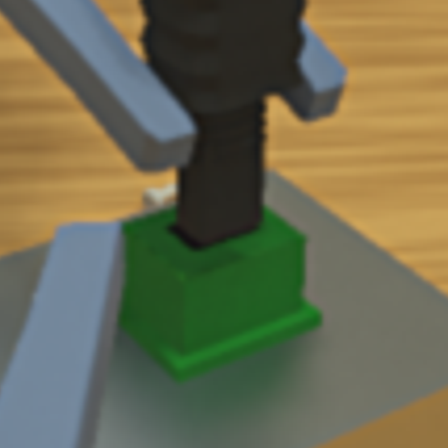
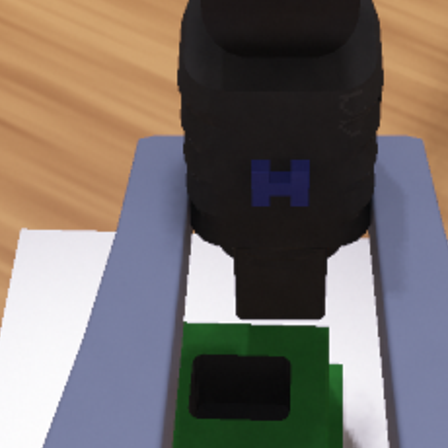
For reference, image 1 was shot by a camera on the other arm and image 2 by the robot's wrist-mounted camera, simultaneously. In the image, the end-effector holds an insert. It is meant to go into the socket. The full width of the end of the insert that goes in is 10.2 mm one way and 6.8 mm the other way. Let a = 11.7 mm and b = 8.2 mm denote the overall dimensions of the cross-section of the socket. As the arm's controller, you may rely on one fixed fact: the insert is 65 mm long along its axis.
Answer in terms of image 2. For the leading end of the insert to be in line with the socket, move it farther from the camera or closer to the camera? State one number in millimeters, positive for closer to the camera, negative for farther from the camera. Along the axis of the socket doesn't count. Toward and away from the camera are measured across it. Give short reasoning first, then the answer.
Image 2: tip at [280, 296], socket at [240, 386]
Image 1: tip at [220, 223], socket at [212, 227]
Let g be the gap along the axis, d the offset away from image 2's camera, and s the offset to the right in image 2
s ≈ 4.9 mm
In image 2 it looks 10.0 mm out along the axis: 0.47 g + 0.88 d - 0.03 s = 10.0
In image 1 it looks 0.6 mm out along the axis: 0.85 g - 0.42 d - 0.32 s = 0.6
Solving: g = 6.5 mm, d = 8.0 mm
=> 8.0
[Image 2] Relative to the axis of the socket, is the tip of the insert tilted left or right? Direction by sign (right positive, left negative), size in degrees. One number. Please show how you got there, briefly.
Tip at [280, 296]
30 mm back along its center line: [280, 136]
If it were straight, that would be at [280, 136]
The difference has a component of 0.0 px right
At about 9.97 px/mm, that's 0.0 / 9.97 = 0.0 mm
Its upper end leans asin(0.0 / 30) = 0° that way
=> 0
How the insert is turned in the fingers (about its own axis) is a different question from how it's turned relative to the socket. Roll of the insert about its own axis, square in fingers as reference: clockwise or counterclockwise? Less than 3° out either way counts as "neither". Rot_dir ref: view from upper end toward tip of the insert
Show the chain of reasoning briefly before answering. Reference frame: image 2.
Across its tip, its midline runs from [238, 296] to [322, 296]
Square in the fingers, that would run from [238, 296] to [322, 296]
So it's rolled about 0°
=> neither
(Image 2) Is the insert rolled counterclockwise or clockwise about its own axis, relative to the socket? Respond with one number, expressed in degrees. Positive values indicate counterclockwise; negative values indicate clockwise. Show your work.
Across its tip, its midline runs from [238, 296] to [322, 296]
Matched to the socket, that would run from [238, 294] to [322, 297]
So it's rolled about 2° counterclockwise
=> 2
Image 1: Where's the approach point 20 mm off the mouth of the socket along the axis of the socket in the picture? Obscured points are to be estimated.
[214, 102]
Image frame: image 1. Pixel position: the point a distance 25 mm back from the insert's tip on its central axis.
[222, 54]
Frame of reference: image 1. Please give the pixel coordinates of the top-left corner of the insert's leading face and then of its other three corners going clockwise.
[176, 223], [235, 202], [263, 223], [203, 245]
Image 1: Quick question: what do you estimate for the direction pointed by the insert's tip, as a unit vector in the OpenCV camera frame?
[-0.04, 0.89, 0.45]
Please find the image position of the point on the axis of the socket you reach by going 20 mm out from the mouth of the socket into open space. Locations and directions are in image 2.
[236, 294]
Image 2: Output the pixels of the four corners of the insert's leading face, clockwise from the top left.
[239, 272], [321, 272], [322, 320], [238, 320]
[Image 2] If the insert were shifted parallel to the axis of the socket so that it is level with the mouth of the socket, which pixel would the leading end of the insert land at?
[280, 324]
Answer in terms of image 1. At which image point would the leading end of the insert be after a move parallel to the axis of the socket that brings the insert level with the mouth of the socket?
[219, 264]
